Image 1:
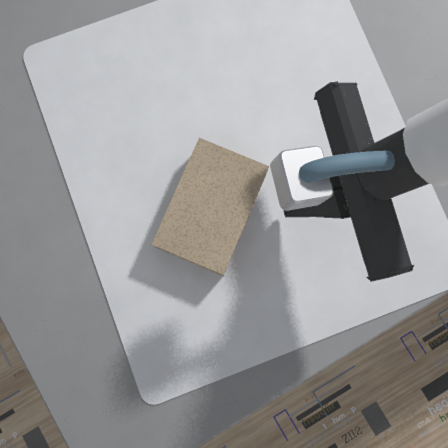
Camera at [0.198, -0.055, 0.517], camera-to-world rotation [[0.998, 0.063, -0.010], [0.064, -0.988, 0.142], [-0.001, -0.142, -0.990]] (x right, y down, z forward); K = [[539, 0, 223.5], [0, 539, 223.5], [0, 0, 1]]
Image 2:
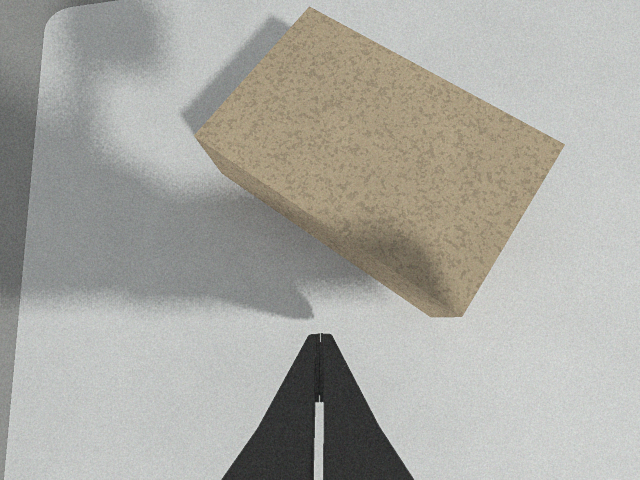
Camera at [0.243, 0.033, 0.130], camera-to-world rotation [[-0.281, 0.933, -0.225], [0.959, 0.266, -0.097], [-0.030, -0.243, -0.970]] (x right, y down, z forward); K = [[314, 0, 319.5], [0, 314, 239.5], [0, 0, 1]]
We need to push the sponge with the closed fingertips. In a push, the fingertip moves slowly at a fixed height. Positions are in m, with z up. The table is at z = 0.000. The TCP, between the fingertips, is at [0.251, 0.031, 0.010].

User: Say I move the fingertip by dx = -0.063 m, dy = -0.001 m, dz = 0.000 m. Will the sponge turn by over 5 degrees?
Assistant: No
